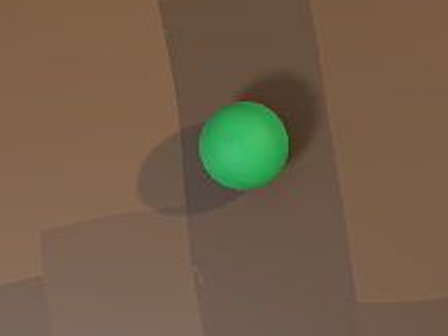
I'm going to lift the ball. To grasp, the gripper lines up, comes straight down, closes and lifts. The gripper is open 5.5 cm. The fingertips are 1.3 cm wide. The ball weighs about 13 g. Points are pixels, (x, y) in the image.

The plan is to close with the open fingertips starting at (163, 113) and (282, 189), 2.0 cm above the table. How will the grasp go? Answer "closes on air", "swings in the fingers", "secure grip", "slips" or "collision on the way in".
secure grip
